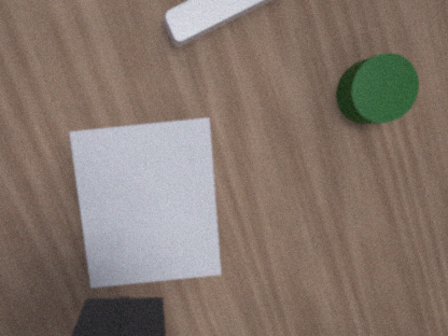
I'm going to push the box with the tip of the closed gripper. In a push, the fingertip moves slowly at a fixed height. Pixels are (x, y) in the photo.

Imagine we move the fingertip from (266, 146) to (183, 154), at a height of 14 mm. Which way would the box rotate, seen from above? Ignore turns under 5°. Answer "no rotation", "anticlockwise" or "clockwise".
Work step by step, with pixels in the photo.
In the photo, it goes mostly left.
The center of mass is at (148, 202).
The push's line passes above the center of mass.
Pushing left, above the center of mass, turns it counterclockwise.
Answer: anticlockwise
